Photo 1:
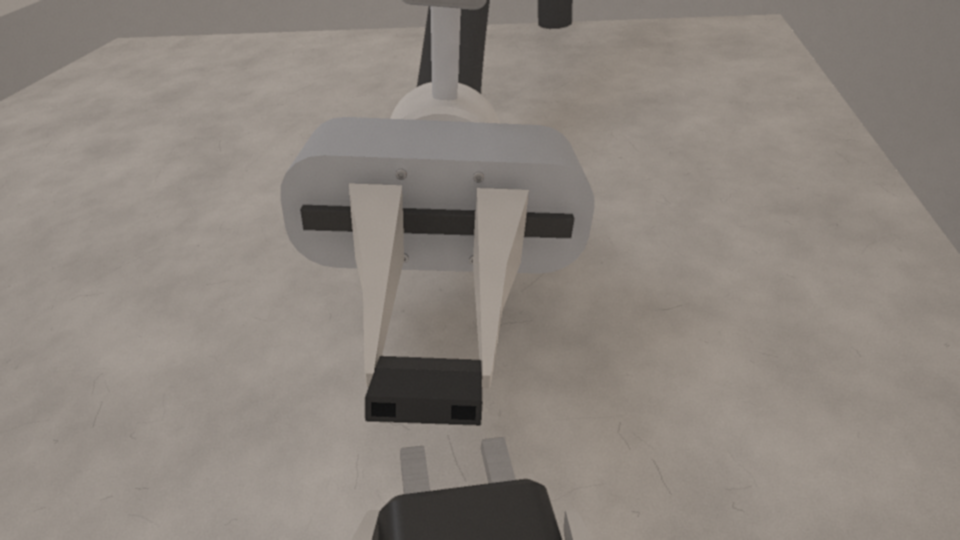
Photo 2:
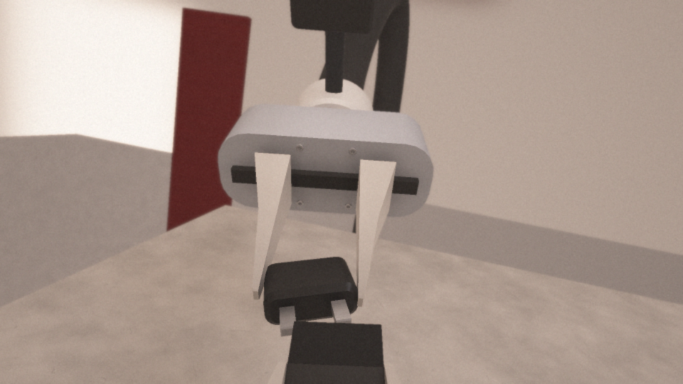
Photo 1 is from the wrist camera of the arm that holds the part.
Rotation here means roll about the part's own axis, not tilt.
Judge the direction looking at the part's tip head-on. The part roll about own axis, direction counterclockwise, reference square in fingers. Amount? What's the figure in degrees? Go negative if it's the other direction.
+6
